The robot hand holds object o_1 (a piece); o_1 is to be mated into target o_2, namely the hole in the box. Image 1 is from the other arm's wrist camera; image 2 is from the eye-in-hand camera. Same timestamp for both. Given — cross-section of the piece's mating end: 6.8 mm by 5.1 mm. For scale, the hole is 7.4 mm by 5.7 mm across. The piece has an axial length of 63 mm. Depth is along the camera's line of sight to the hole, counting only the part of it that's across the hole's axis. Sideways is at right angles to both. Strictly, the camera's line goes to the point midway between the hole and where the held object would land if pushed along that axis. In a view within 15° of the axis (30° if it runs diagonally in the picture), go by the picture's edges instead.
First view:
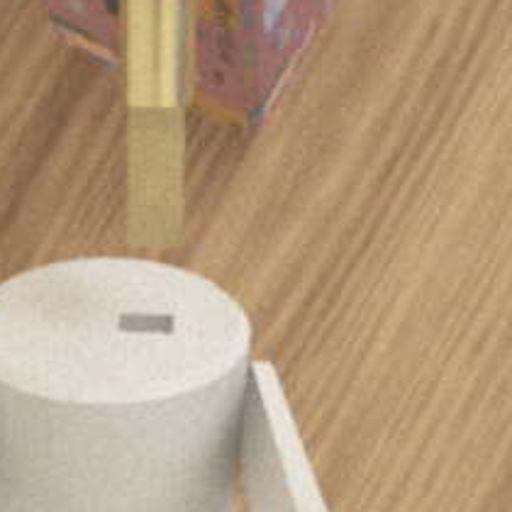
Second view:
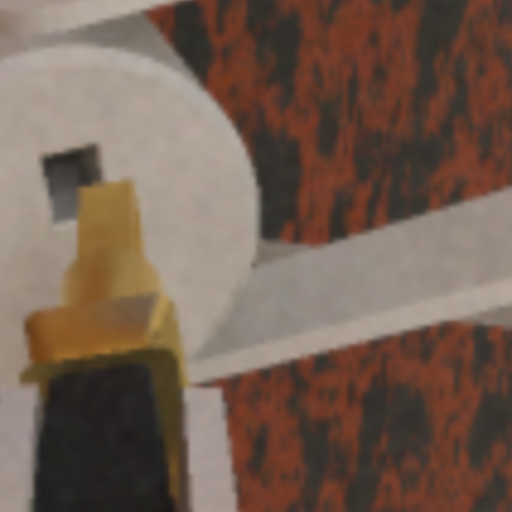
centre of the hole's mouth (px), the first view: [145, 321]
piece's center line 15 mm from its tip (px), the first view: [156, 125]

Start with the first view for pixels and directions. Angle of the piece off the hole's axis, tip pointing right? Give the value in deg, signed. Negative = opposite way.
1
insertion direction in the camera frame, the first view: [0.00, 0.86, 0.50]

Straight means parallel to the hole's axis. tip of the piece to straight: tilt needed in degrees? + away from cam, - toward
+11°

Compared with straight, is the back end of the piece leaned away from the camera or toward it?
Away from the camera
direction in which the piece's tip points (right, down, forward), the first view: [0.01, 0.94, 0.33]
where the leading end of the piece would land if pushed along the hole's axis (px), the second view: [89, 171]
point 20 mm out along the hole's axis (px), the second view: [111, 256]
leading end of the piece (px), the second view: [112, 214]
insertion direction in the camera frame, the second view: [-0.20, -0.39, 0.90]
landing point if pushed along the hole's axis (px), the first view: [153, 327]
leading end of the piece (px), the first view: [155, 242]
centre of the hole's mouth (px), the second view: [75, 186]
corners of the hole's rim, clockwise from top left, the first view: [120, 310], [173, 312], [172, 332], [117, 330]
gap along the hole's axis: 12.7 mm
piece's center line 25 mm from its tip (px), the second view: [111, 330]
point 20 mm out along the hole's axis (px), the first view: [147, 184]

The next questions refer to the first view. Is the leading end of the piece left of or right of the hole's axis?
right

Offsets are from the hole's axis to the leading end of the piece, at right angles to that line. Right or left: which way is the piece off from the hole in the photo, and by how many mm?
Right, 1.1 mm

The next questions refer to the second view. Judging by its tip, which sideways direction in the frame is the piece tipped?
Right

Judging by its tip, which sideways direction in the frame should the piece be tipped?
Left
